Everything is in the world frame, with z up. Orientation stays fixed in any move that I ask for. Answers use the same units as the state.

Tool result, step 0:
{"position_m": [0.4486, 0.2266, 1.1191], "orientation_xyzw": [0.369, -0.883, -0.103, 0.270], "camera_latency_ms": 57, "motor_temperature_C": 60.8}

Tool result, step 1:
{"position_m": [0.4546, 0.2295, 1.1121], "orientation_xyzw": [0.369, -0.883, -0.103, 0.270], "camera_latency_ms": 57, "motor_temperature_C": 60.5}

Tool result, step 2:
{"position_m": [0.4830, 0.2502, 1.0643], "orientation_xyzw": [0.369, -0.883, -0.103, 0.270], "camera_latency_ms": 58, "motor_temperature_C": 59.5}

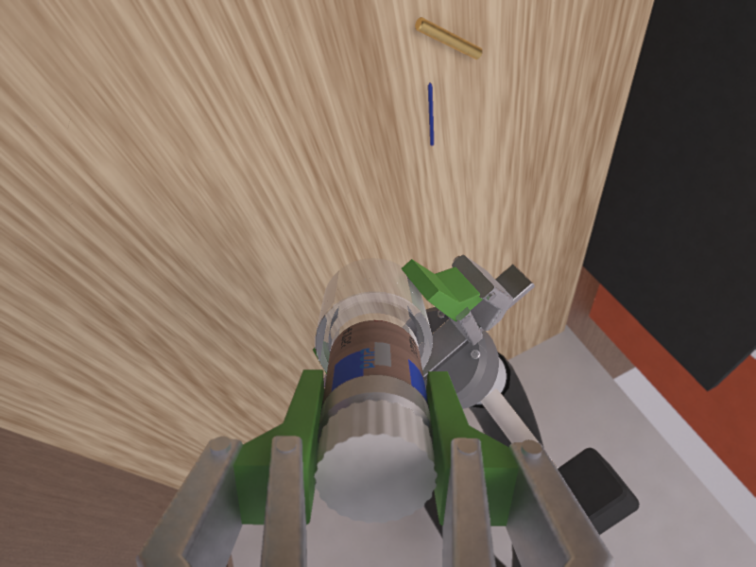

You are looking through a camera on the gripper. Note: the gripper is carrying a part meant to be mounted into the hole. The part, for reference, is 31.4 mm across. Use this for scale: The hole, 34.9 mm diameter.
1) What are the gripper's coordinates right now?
[0.4830, 0.2502, 1.0643]
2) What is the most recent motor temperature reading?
59.5 C
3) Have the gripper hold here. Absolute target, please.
[0.4830, 0.2502, 1.0643]
